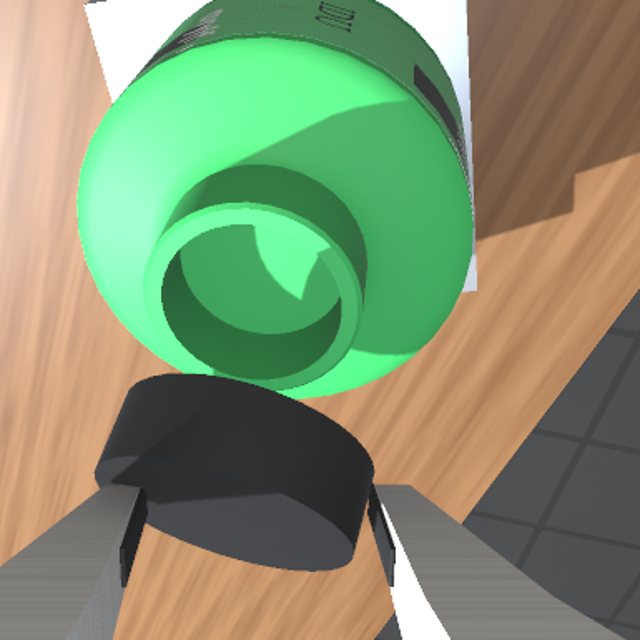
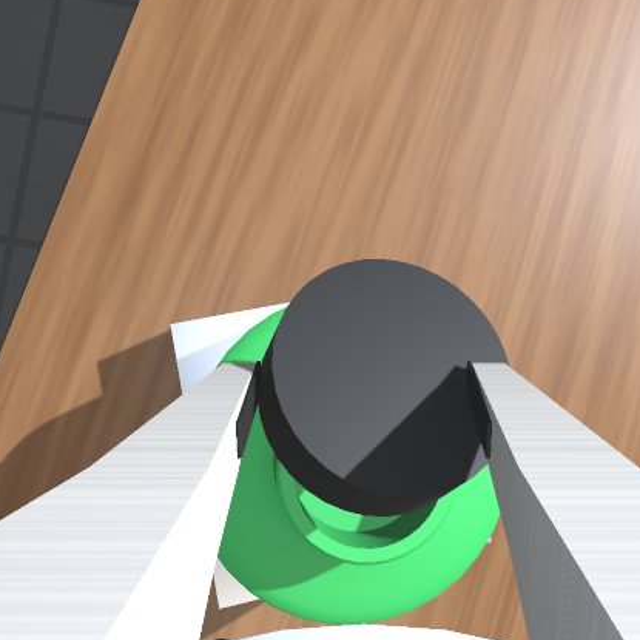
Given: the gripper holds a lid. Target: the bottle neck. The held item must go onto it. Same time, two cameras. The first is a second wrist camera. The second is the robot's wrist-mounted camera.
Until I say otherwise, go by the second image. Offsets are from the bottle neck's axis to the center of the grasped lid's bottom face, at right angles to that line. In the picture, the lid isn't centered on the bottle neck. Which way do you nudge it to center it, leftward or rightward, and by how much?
Rightward, 2.4 mm

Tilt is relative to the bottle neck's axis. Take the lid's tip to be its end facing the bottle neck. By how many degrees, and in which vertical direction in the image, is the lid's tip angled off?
23° down

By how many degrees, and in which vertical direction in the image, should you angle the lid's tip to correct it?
23° up

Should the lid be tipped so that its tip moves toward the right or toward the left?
Its tip should move toward the right.

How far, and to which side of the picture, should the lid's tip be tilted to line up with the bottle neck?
9° to the right

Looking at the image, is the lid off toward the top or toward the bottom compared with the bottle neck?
It's off toward the top of the image.

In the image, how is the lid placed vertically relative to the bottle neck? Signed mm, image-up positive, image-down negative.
+17.1 mm

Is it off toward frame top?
Yes
